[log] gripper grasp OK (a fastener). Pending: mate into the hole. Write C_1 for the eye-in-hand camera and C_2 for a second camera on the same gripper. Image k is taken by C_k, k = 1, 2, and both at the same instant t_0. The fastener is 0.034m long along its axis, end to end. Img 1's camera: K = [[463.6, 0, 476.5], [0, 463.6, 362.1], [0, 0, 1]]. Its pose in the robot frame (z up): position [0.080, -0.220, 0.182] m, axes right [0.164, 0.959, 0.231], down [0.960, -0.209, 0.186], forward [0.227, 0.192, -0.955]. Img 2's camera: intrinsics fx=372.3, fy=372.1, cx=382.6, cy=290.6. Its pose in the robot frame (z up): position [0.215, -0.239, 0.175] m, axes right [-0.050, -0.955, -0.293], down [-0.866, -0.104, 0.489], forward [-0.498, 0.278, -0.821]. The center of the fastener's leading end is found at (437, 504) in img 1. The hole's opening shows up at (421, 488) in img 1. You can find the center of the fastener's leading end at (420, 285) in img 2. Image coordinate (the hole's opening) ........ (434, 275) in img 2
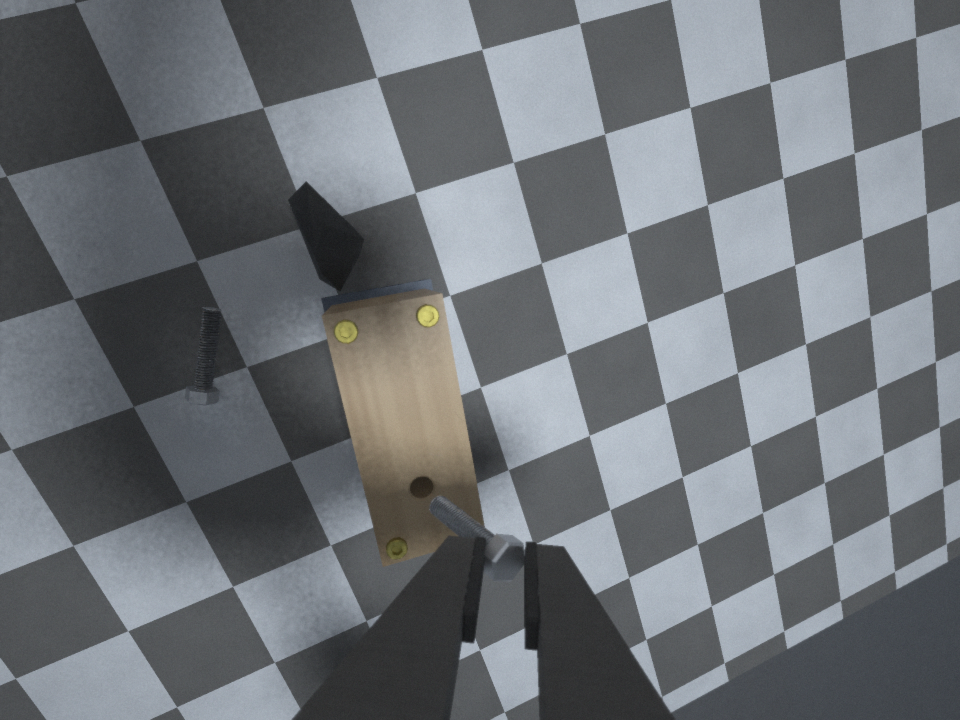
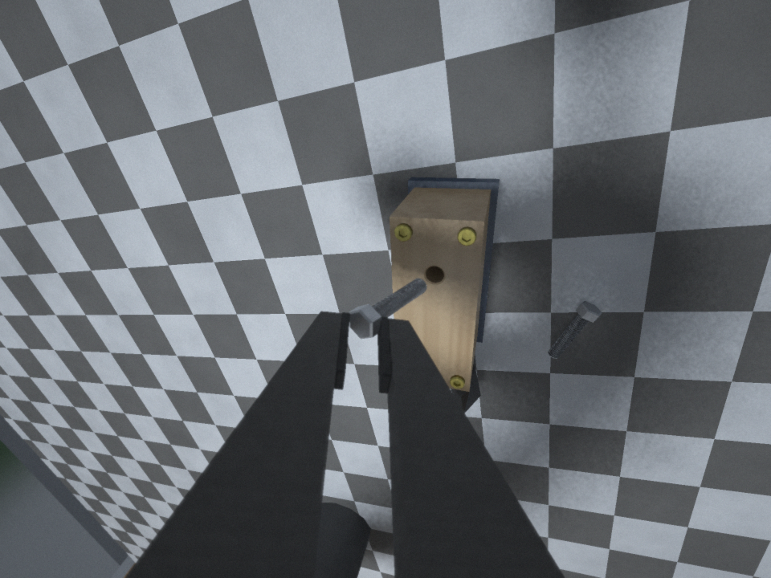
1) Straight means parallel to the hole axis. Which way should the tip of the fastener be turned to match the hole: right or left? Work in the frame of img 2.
Left
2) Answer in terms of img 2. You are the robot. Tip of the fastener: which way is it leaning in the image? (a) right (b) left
a
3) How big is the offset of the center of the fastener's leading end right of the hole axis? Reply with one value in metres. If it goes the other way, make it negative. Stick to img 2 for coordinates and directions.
-0.0034
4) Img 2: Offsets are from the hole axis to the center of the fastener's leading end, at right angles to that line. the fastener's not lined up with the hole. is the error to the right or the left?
to the left
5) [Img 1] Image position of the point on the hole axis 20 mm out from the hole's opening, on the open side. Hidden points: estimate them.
(430, 521)
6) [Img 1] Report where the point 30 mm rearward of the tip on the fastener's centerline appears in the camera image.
(501, 555)
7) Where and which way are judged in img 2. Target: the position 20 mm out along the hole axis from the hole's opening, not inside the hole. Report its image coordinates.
(424, 301)
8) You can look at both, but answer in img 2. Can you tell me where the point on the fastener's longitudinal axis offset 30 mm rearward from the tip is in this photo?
(367, 320)
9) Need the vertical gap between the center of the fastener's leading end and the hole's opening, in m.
0.0108 m
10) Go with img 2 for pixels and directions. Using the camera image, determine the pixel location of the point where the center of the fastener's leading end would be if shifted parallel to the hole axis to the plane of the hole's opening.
(426, 272)
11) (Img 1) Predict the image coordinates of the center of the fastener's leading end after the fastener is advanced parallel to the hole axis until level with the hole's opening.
(432, 488)
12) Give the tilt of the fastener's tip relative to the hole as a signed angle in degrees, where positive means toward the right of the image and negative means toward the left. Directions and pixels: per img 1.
-20.7°
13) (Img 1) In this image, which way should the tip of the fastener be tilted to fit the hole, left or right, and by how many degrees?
Right, 20.7 degrees
